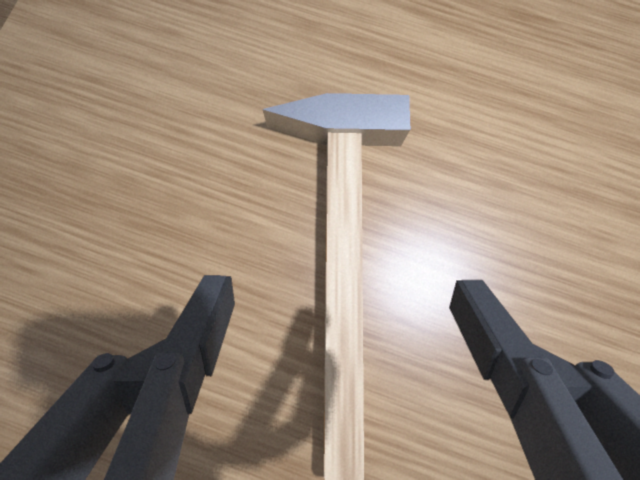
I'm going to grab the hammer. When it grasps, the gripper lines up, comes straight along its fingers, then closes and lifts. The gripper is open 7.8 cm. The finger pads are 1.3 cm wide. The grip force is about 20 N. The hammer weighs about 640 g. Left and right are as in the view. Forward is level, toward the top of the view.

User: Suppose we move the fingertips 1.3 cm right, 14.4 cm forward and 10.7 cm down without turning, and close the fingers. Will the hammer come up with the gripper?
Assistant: No

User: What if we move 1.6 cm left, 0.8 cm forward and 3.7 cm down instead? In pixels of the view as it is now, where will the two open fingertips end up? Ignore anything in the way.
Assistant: (218, 274) and (385, 277)

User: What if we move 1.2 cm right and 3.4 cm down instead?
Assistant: (277, 292) and (448, 295)

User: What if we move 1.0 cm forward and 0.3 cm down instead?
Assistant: (236, 262) and (447, 265)

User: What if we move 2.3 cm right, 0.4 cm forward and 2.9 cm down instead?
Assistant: (300, 282) and (476, 285)

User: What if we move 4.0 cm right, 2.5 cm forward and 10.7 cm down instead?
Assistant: (332, 258) and (447, 260)

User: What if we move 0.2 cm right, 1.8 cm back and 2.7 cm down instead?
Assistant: (250, 335) and (433, 337)

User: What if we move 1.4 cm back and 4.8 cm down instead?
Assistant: (255, 322) and (415, 324)

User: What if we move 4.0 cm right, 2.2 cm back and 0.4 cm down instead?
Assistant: (345, 353) and (561, 356)
